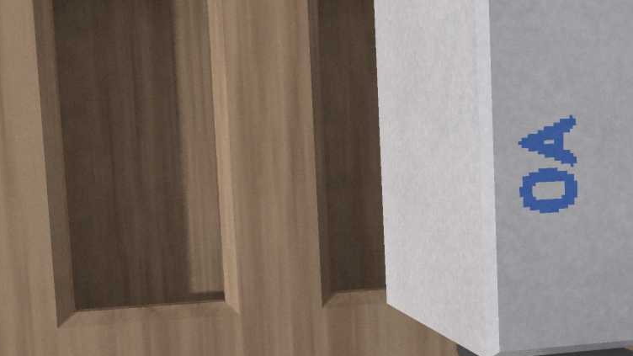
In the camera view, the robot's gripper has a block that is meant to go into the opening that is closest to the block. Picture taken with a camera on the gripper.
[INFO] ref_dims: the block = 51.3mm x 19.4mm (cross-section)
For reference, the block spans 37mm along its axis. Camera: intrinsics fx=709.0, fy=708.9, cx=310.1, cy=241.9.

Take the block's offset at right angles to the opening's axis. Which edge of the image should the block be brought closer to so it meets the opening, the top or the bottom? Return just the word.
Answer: top
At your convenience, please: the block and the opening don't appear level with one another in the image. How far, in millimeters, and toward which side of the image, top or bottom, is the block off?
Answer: Toward the bottom, 2.2 mm
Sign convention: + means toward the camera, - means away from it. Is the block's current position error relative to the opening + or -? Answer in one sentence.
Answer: The error is -.
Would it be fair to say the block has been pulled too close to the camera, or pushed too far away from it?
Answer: pushed
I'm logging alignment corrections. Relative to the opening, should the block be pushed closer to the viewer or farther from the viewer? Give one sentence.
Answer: It should be pushed closer to the viewer.
